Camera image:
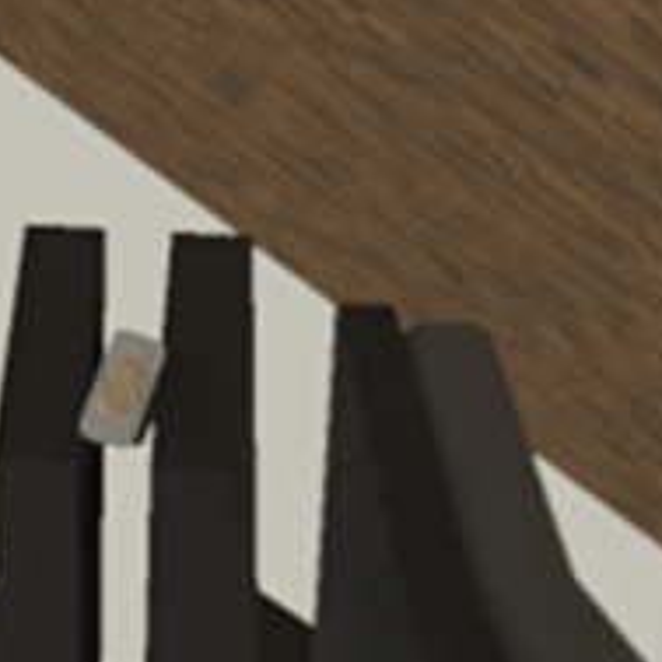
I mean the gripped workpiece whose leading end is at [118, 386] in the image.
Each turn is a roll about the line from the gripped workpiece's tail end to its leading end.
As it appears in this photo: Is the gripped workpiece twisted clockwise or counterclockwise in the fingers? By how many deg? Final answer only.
17° clockwise

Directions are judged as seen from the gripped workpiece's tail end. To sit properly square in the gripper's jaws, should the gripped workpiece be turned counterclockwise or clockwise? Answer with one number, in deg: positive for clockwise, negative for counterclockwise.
+17

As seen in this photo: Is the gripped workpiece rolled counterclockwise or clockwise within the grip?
Clockwise

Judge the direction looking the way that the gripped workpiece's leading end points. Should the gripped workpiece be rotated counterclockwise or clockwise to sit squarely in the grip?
Clockwise
